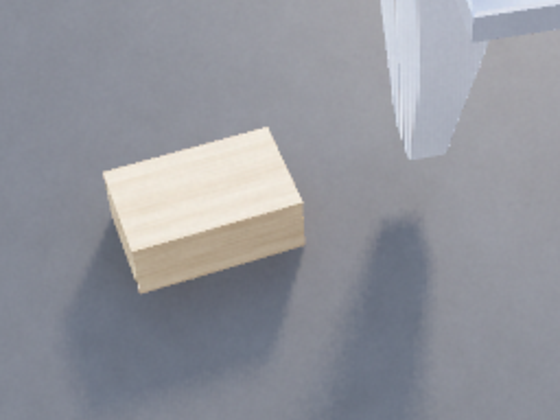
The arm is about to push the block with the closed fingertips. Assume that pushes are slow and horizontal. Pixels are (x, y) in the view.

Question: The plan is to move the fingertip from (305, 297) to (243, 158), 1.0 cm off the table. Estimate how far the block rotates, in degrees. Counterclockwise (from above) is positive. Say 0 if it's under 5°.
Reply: 57
